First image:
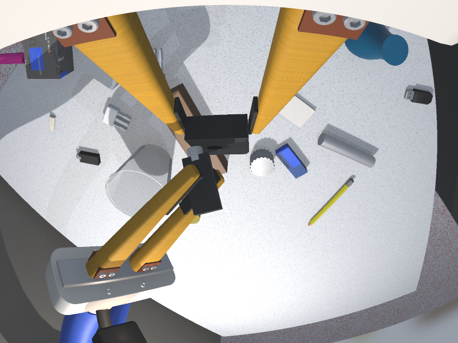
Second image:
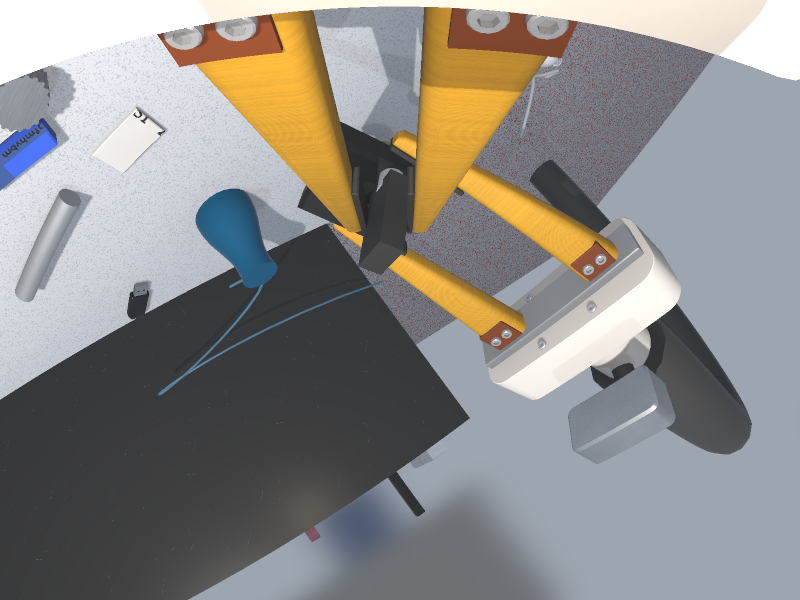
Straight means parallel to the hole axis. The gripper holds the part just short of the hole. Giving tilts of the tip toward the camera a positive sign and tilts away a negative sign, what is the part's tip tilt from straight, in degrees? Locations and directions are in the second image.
+14.1°
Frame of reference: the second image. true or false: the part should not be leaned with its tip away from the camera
false
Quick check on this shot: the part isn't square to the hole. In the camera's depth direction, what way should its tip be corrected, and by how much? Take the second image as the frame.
Away from the camera, 14.1°
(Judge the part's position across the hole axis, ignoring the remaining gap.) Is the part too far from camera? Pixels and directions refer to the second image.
No
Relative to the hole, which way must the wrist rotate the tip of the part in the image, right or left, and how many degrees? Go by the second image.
Left, 2.9 degrees
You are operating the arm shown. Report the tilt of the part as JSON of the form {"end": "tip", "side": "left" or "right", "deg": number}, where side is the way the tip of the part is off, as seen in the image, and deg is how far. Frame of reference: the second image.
{"end": "tip", "side": "right", "deg": 2.9}
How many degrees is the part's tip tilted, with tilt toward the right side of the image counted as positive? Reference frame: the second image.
2.9°
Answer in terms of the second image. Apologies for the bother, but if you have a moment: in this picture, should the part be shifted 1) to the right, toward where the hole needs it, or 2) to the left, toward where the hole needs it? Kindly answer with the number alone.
2
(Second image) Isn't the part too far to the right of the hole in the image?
Yes
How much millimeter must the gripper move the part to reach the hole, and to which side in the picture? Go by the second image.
9 mm to the left
